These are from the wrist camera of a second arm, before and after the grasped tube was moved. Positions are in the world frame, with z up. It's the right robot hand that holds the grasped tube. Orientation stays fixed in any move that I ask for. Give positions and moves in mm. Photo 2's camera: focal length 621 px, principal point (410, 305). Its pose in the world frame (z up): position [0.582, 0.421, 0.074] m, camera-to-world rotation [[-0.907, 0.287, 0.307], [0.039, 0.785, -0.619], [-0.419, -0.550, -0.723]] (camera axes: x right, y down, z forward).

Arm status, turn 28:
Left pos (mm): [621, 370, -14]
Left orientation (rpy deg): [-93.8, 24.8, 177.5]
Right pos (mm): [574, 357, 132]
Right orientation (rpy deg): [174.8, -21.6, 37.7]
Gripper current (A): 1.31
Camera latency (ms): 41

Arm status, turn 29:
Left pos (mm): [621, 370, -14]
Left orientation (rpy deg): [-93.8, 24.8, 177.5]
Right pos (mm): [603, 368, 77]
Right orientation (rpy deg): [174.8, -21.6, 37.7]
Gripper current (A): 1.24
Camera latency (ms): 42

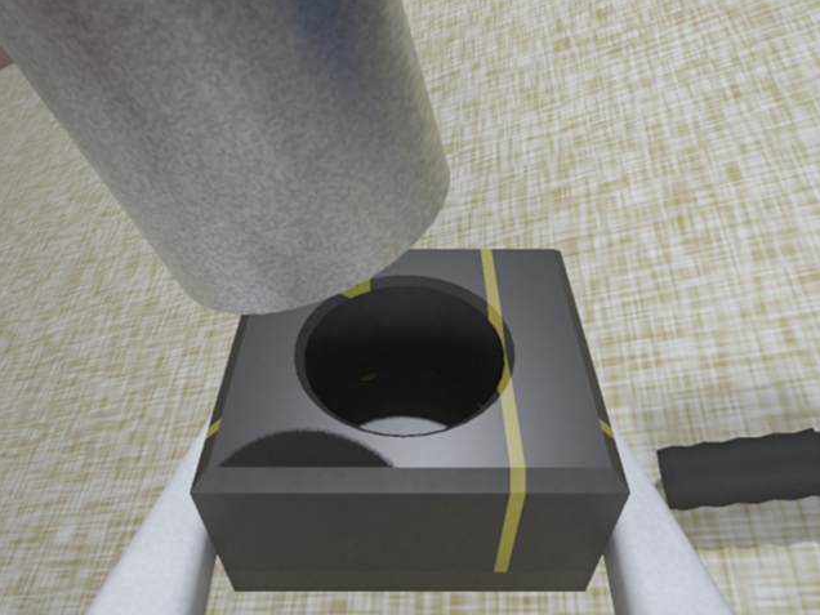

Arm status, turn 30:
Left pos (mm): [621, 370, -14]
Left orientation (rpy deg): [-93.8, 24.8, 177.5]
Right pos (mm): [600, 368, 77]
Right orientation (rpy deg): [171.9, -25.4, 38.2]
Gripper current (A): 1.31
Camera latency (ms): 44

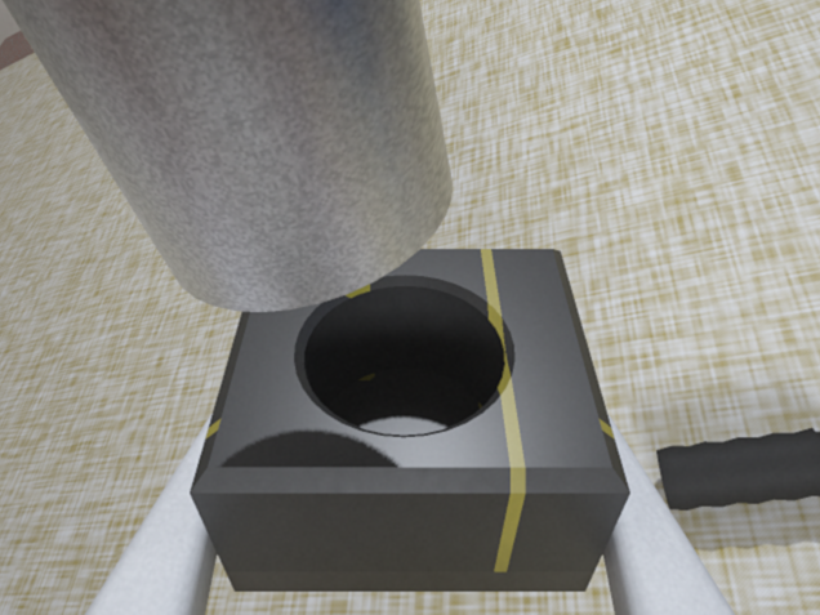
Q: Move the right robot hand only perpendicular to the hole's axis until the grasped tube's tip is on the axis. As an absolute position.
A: [592, 357, 71]
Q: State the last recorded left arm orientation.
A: [-93.8, 24.8, 177.5]
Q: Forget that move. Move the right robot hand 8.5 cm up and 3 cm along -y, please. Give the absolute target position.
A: [600, 338, 162]
